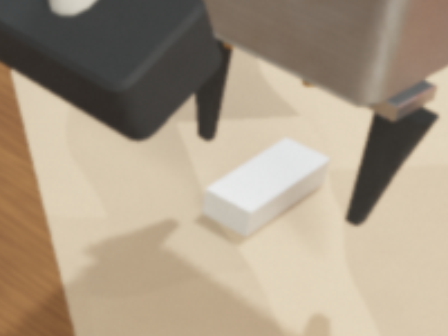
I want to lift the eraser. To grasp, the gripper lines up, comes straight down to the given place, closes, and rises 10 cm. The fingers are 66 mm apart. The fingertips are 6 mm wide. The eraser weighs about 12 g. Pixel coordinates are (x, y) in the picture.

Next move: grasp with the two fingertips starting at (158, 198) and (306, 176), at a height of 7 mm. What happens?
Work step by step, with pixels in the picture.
Way in: a finger hits the eraser at (317, 163).
Answer: A finger hits the eraser on the way in.
